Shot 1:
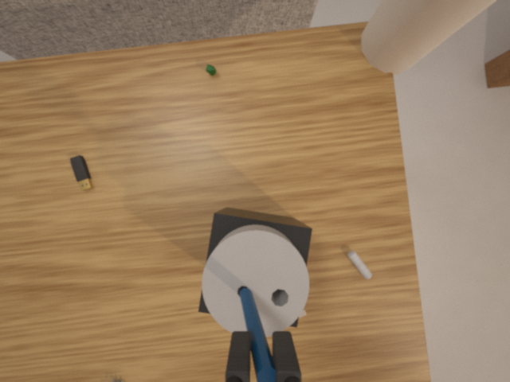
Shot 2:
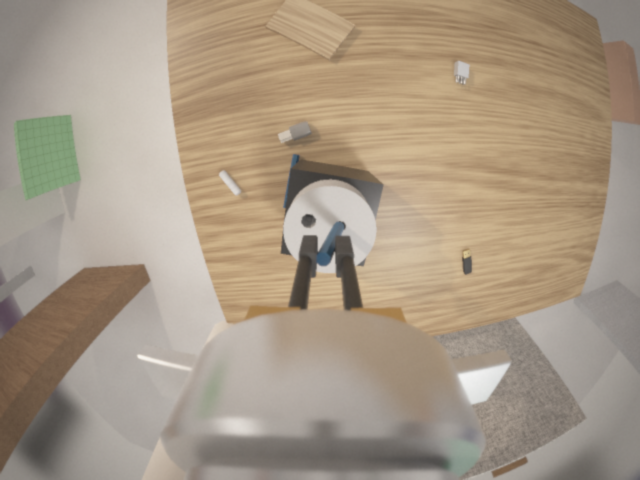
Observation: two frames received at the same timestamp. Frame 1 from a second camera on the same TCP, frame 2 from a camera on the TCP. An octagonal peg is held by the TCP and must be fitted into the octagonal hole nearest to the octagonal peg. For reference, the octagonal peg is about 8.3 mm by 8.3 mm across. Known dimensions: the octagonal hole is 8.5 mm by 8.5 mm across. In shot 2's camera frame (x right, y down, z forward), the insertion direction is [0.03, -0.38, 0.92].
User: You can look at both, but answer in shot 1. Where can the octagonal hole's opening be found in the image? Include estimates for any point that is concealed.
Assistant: [243, 292]

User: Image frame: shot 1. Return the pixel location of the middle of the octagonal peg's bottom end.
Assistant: [245, 293]

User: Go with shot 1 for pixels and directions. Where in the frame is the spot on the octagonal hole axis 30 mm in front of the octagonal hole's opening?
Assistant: [241, 313]

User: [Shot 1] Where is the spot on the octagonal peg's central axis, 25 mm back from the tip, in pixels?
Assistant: [251, 314]

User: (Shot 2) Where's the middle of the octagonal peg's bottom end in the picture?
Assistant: [338, 226]

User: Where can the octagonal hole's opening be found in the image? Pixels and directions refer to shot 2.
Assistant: [340, 226]

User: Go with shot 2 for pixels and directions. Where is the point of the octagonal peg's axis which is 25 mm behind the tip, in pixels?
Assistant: [334, 235]

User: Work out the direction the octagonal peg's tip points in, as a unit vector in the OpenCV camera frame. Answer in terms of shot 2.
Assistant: [0.19, -0.31, 0.93]

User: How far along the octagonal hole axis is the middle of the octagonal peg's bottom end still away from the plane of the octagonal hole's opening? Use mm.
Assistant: 2.0 mm

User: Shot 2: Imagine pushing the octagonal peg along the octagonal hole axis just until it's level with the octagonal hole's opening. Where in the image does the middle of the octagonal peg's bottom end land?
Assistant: [338, 225]

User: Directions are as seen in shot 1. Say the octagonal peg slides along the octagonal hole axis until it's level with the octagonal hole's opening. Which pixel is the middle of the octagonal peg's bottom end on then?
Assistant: [245, 292]

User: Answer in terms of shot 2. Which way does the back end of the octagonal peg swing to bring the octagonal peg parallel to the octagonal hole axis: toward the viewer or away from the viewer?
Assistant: Away

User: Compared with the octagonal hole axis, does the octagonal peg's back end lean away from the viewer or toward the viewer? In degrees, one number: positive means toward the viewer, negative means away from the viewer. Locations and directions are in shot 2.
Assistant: 6

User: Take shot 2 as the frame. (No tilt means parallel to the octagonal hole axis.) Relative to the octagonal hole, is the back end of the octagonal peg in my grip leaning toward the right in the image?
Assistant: No

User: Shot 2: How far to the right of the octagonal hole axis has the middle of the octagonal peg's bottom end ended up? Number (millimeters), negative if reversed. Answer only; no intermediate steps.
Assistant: -1.7

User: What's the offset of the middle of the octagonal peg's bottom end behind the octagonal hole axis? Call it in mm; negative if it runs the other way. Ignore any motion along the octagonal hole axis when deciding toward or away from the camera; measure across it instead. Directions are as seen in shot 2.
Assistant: -0.5
